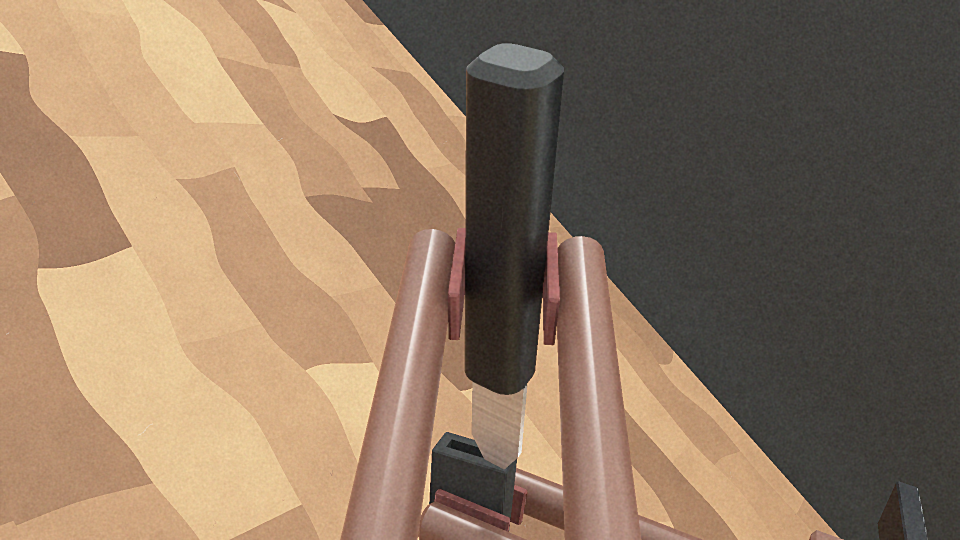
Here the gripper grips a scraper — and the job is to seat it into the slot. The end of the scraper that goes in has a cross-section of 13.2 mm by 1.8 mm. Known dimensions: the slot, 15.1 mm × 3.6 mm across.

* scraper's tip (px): [495, 463]
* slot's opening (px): [475, 450]
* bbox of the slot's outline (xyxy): [446, 439, 504, 463]
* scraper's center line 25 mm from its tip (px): [498, 396]
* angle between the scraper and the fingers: 90°
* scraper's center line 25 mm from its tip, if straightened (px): [503, 378]
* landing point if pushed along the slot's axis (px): [494, 469]

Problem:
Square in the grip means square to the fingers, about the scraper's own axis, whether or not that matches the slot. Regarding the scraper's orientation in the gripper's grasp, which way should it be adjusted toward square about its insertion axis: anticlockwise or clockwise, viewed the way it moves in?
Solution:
Anticlockwise

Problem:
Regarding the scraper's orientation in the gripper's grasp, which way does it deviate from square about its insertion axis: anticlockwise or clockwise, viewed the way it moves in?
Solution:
Clockwise

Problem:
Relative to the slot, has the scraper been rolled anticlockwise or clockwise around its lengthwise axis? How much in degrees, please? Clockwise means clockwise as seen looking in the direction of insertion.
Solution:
10° clockwise

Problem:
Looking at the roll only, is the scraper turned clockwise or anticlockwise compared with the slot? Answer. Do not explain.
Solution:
clockwise

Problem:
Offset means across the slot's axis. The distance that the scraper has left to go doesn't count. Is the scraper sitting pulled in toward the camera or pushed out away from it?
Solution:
Pulled in toward the camera, 7 mm.

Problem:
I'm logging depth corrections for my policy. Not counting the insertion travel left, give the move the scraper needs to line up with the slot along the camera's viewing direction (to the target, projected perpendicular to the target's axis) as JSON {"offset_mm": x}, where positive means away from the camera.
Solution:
{"offset_mm": 7}

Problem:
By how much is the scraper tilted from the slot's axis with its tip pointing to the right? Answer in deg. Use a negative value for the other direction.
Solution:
2

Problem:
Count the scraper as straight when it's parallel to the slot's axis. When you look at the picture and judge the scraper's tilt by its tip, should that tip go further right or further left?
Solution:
The tip should go further left.

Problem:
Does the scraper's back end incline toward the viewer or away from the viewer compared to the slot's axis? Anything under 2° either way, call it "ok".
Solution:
toward

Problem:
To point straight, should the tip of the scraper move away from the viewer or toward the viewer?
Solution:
toward
